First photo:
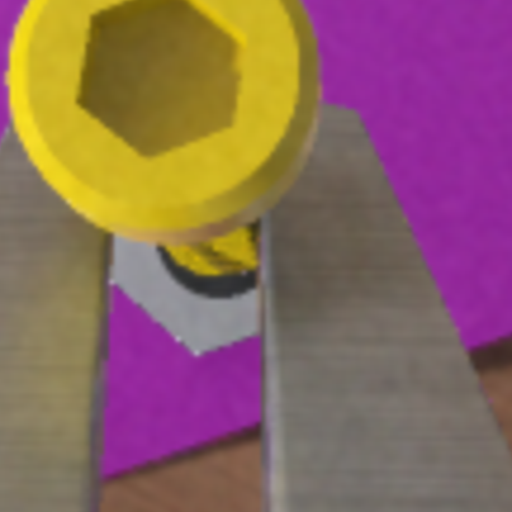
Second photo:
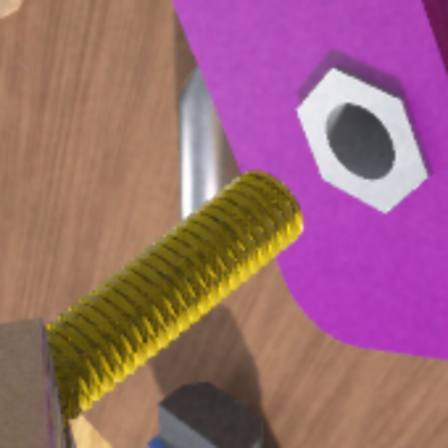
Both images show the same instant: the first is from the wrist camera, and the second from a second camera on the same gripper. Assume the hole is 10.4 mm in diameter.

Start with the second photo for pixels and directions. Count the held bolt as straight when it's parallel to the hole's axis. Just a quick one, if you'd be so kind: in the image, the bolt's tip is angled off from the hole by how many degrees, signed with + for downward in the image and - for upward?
-3°
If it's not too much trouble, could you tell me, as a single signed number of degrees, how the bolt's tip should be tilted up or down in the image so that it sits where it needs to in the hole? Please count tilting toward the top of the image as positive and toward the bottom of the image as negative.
-3°
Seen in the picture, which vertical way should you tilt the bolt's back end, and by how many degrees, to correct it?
Up, 3°
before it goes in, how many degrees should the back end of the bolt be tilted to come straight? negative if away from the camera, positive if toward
+3°
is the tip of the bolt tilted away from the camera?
no
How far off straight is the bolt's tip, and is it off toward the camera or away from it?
3°, toward the camera
